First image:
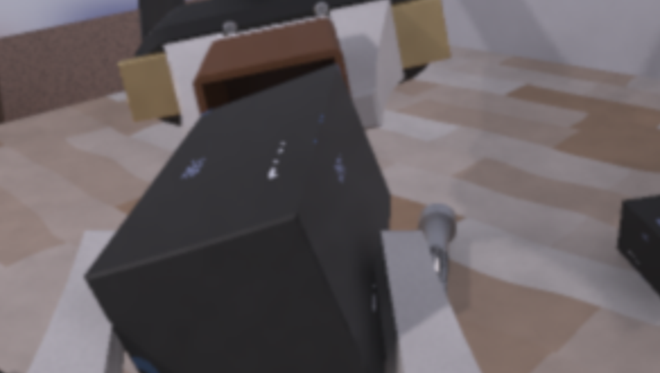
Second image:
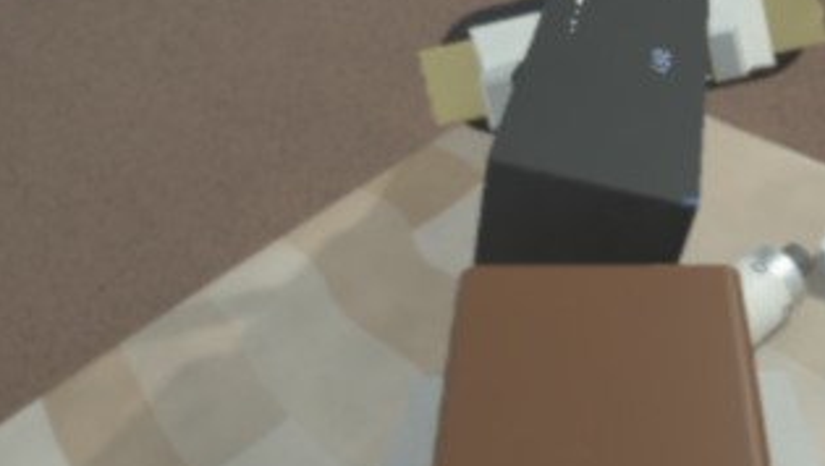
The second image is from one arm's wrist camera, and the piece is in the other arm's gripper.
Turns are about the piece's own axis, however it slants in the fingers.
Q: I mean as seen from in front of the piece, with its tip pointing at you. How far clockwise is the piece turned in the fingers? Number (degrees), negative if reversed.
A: 23.7
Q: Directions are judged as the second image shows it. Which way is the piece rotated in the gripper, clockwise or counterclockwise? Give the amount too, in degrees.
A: clockwise, 23.7°
